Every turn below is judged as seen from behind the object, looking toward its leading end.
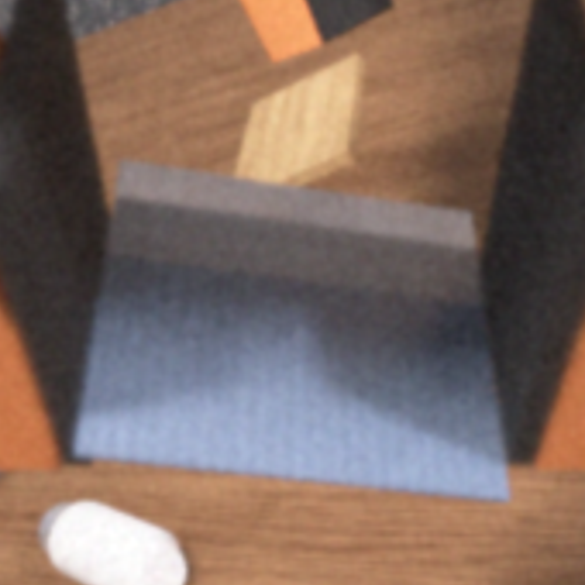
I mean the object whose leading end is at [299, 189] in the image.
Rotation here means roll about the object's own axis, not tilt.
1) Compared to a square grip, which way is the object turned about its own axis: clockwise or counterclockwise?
clockwise
